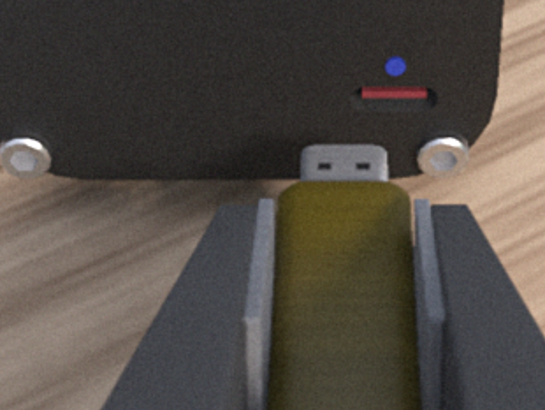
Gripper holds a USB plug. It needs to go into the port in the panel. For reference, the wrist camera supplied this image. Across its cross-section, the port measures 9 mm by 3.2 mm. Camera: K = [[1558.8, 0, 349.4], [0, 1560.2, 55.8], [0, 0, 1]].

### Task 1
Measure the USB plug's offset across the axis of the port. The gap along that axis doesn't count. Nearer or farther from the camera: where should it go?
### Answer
farther
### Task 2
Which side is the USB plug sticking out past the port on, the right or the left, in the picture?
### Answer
left
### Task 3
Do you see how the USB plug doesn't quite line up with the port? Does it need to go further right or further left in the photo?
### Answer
It needs to go further right.
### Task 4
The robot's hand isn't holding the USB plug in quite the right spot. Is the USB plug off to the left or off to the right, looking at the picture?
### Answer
It's off to the left.
